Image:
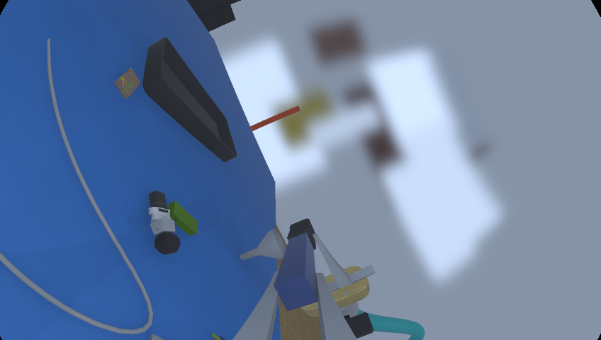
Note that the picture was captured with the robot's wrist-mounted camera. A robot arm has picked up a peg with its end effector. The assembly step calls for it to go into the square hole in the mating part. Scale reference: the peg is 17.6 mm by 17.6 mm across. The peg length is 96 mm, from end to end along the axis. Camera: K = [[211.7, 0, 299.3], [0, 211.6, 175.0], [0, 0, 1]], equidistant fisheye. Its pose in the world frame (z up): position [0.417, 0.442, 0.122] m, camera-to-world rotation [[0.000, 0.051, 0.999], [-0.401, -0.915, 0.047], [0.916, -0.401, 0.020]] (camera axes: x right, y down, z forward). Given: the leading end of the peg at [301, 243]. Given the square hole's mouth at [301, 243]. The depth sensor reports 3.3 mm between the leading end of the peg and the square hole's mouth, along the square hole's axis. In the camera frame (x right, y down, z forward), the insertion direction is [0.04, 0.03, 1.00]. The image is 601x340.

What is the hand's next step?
It's lined up and straight, so slide it straight in.
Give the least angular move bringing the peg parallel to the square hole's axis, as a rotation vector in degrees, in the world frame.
[0, 0, 0]
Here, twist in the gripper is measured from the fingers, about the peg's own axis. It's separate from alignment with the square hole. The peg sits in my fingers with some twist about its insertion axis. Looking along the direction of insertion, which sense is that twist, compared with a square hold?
Counterclockwise
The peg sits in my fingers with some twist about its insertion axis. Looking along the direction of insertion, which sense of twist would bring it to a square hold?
Clockwise
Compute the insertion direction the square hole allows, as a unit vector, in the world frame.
[1.00, 0.00, 0.04]
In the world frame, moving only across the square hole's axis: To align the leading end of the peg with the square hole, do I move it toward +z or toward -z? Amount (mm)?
0.0 mm
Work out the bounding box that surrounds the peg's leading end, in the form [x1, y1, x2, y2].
[289, 232, 313, 254]
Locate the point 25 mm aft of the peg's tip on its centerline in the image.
[300, 252]
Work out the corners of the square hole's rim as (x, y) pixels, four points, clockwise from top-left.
[289, 238], [306, 231], [314, 247], [296, 254]
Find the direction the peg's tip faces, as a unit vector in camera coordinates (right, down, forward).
[0.04, 0.03, 1.00]
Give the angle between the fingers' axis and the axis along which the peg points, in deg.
3
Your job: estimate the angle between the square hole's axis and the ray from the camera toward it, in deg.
16
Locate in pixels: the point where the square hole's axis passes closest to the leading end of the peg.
[301, 244]
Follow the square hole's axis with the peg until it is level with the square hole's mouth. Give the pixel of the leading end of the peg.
[301, 242]
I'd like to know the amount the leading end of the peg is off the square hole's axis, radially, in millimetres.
0.3
